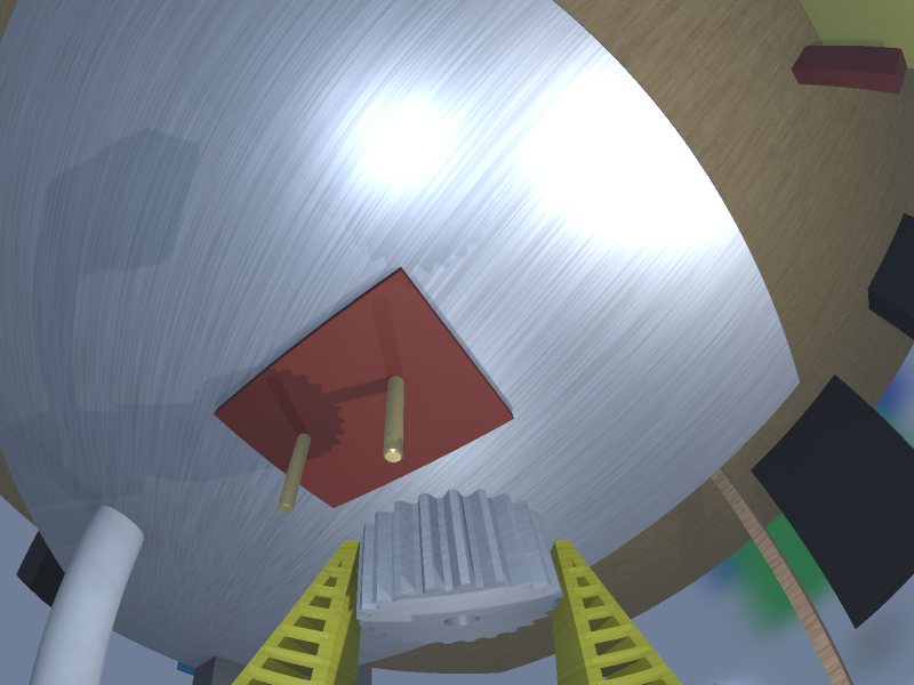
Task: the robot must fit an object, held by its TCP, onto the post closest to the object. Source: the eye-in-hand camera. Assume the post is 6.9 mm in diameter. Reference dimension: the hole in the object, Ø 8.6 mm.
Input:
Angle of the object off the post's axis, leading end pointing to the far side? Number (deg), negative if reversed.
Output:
0.0
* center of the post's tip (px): [393, 457]
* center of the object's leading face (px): [451, 542]
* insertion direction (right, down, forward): [-0.11, -0.49, 0.87]
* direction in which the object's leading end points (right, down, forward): [-0.11, -0.49, 0.87]
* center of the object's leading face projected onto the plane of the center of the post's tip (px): [441, 454]
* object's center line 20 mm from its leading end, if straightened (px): [460, 607]
